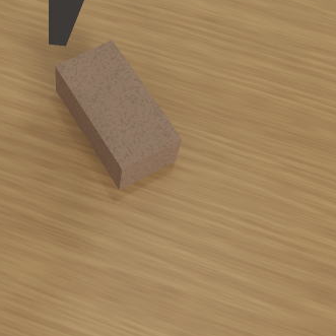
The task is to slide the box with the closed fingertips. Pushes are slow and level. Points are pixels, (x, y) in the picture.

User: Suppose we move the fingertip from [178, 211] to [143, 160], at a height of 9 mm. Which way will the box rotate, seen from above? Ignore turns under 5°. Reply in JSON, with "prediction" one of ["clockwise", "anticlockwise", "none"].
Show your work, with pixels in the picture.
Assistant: In the picture, it goes mostly up.
The center of mass is at [115, 113].
The push's line passes through the center of mass.
Pushing up, through the center of mass, slides it with almost no turn.
Answer: {"prediction": "none"}
